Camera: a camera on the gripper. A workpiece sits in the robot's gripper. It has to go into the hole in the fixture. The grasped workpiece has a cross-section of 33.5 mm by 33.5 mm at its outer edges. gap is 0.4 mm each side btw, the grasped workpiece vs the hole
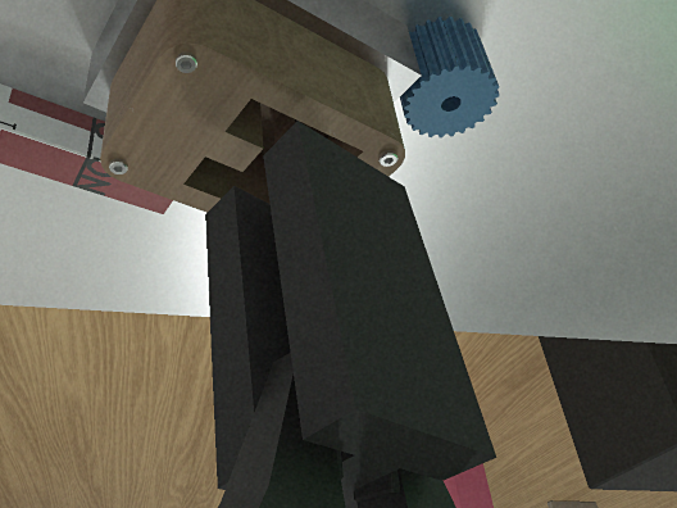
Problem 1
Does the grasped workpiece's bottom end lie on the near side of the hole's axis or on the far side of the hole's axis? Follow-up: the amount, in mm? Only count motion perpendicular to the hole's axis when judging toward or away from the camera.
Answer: near side, 7.4 mm
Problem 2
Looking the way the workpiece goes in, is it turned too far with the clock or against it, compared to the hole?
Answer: With it
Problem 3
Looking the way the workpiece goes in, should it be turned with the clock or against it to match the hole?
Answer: Against it
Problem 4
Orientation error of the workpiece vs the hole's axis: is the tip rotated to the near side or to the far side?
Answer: far side
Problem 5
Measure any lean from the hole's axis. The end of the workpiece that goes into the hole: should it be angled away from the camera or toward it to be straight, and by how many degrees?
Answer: Toward the camera, 4°
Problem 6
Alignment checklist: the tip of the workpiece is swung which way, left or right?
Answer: left
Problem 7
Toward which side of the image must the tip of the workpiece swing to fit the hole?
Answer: Right
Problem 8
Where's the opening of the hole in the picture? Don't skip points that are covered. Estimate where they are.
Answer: (271, 168)
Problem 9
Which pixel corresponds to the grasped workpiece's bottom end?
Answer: (303, 200)
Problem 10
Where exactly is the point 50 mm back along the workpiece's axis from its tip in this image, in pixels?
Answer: (339, 388)
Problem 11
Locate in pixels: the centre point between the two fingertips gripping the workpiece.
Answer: (336, 369)
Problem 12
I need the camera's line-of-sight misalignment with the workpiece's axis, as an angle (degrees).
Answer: 45°
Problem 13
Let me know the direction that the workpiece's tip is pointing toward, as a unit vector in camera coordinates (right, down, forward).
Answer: [-0.06, -0.76, 0.65]
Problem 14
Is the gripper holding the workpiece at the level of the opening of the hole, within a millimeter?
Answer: no
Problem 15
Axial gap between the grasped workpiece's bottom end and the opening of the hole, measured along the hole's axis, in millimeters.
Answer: 18.6 mm
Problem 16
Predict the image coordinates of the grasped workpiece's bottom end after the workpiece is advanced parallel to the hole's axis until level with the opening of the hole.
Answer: (297, 145)
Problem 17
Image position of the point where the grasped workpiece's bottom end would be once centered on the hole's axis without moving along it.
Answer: (274, 223)
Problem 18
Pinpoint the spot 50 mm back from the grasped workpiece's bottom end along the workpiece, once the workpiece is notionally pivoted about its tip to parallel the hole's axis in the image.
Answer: (325, 398)
